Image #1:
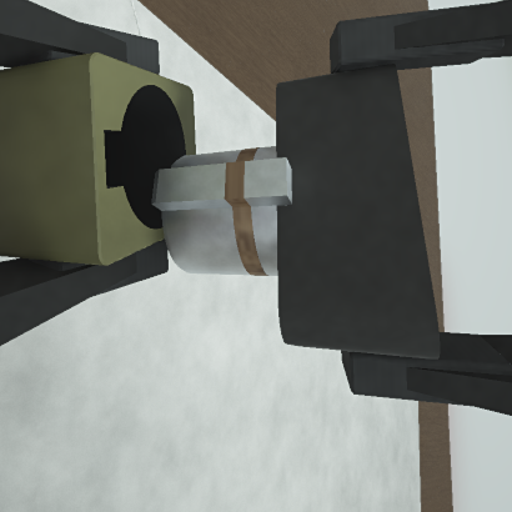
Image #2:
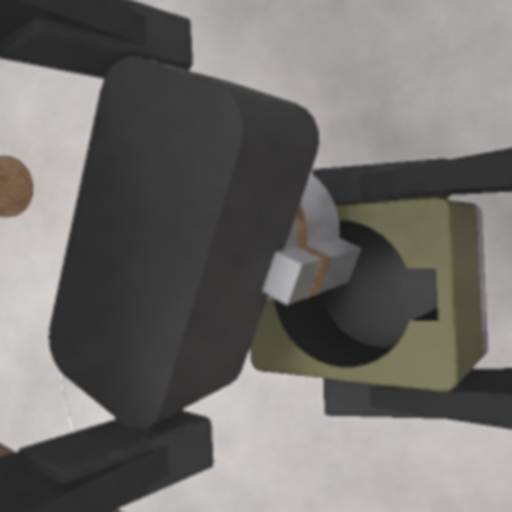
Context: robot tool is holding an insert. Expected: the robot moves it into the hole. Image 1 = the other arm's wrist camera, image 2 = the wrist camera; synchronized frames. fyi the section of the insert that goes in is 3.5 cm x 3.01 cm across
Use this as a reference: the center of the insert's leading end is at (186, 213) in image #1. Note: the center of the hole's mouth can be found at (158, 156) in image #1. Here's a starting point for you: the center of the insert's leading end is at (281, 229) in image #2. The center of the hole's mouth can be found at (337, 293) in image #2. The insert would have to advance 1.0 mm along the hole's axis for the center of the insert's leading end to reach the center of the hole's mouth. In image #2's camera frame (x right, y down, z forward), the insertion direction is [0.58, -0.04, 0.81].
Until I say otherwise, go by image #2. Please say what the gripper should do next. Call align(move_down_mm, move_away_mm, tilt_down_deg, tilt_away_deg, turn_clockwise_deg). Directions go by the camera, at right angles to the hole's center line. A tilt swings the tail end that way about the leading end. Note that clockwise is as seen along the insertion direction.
align(16.2, -11.4, -3, 0, -26)
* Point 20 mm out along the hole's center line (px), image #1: (242, 153)
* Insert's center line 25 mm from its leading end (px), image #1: (284, 209)
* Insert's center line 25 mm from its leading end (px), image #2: (220, 238)
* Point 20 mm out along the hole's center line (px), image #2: (296, 304)
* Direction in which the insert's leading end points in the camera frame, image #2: [0.58, -0.10, 0.81]
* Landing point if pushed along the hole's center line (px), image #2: (283, 229)
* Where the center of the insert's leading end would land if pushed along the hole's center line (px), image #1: (183, 213)

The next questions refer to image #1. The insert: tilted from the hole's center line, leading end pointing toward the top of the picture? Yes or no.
No

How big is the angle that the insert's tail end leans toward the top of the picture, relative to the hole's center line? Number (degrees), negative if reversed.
3
